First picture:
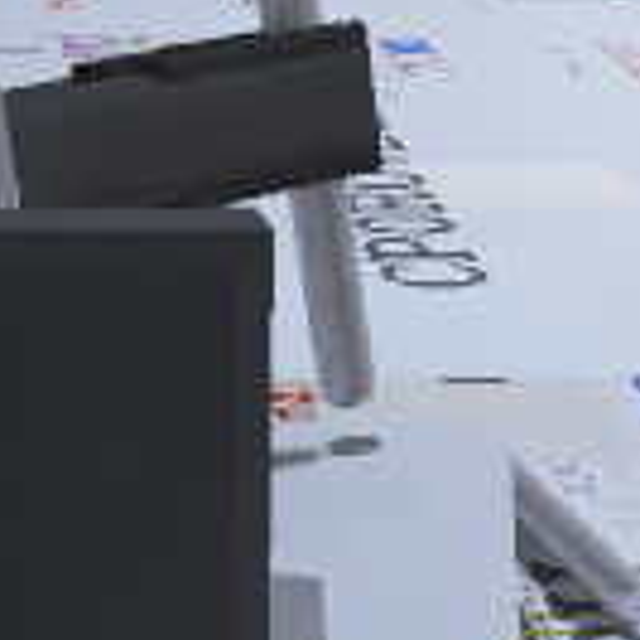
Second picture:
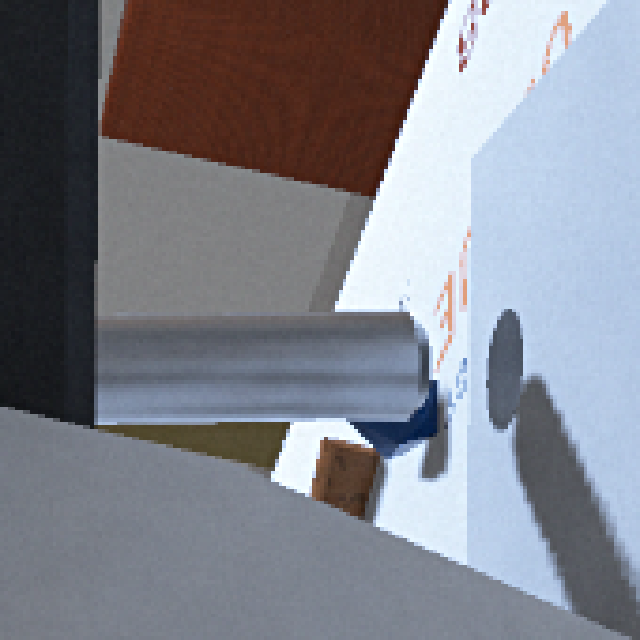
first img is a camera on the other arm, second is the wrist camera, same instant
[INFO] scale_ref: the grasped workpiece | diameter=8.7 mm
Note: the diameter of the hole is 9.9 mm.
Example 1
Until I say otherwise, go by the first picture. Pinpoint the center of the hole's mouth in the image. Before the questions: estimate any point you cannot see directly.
[350, 445]
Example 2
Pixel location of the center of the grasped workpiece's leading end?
[350, 402]
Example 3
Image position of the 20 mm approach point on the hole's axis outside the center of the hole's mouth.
[340, 313]
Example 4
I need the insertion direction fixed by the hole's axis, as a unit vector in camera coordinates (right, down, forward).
[0.11, 0.92, 0.39]
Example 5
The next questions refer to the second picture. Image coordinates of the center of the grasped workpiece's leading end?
[422, 364]
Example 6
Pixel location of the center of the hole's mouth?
[504, 370]
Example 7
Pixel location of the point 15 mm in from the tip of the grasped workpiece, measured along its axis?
[234, 367]
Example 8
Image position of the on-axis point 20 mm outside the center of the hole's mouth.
[253, 351]
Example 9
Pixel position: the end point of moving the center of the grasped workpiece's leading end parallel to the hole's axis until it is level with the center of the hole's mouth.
[501, 370]
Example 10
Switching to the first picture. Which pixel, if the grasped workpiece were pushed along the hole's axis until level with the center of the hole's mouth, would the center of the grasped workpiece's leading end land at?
[353, 444]
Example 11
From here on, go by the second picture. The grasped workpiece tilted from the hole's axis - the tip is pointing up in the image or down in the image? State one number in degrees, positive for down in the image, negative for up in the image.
-5
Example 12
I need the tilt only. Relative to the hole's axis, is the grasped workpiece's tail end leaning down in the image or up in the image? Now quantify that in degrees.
5 degrees down
